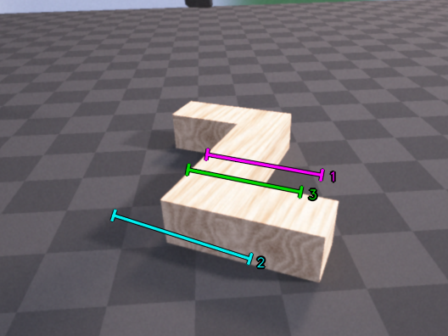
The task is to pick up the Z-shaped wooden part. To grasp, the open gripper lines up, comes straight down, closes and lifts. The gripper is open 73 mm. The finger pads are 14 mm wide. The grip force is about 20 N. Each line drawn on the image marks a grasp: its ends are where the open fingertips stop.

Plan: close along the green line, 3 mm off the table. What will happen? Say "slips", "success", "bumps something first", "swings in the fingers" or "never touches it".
success
